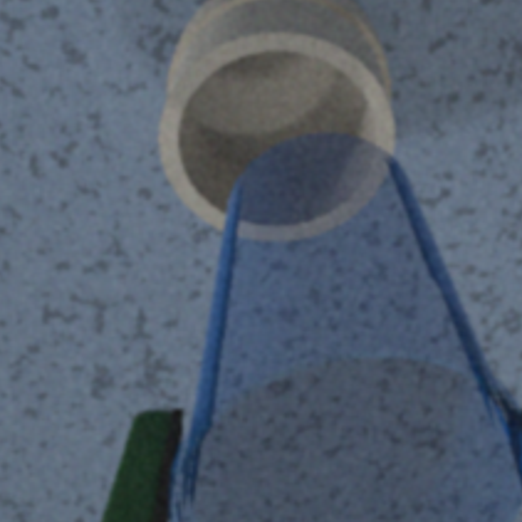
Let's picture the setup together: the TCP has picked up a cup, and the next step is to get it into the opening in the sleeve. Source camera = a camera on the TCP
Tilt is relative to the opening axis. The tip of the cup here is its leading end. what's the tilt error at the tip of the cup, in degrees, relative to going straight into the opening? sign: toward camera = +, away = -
+3°
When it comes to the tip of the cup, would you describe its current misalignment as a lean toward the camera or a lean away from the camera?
Toward
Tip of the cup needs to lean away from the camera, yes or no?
Yes
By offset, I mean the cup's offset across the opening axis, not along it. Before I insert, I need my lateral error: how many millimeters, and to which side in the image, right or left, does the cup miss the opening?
9.3 mm, right
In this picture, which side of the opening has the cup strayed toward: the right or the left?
It has strayed toward the right.
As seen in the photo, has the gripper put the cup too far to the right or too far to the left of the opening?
It has put it too far to the right.
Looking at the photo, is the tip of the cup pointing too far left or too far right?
It's pointing too far left.
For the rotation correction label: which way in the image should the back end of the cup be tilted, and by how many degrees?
Left, 2°
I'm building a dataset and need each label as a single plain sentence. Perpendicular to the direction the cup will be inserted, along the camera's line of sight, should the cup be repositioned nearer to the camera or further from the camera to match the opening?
It should be repositioned nearer to the camera.
